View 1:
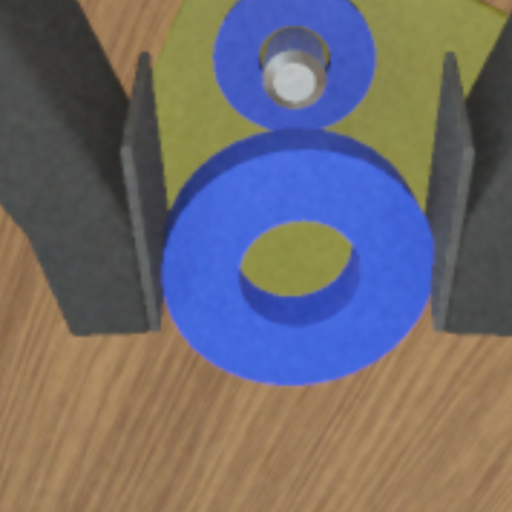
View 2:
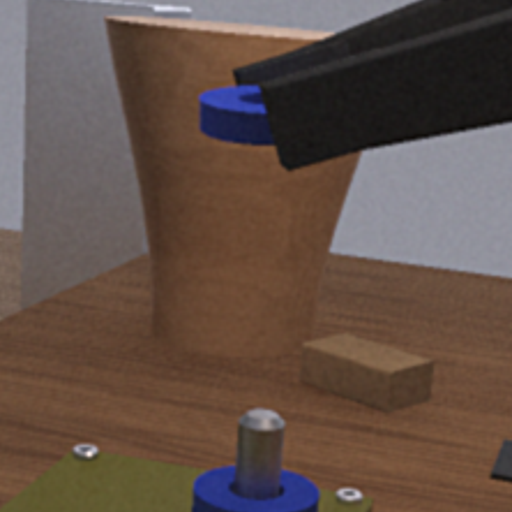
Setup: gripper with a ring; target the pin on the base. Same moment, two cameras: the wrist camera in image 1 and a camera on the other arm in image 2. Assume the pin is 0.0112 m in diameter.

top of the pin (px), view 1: (294, 82)
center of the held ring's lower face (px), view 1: (293, 246)
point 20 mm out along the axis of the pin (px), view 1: (294, 112)
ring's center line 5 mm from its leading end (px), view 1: (298, 266)
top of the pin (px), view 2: (262, 414)
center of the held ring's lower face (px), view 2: (268, 130)
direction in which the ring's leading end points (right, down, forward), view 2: [-0.04, 0.92, 0.39]
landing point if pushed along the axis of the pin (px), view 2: (247, 413)
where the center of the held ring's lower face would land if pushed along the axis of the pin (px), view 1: (293, 102)

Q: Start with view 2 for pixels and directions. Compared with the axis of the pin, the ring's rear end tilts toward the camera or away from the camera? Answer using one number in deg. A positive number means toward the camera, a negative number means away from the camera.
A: +6

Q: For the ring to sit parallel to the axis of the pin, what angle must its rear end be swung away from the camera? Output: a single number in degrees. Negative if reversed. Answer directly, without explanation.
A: +6

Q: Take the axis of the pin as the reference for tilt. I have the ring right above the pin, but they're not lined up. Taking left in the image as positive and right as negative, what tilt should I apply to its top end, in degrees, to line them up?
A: -3°

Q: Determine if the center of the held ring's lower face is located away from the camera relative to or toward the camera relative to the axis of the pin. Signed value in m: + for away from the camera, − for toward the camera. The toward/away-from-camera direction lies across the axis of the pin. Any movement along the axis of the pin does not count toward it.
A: -0.0005

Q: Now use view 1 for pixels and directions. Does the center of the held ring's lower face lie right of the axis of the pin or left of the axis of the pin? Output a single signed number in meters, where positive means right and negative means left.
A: -0.0002
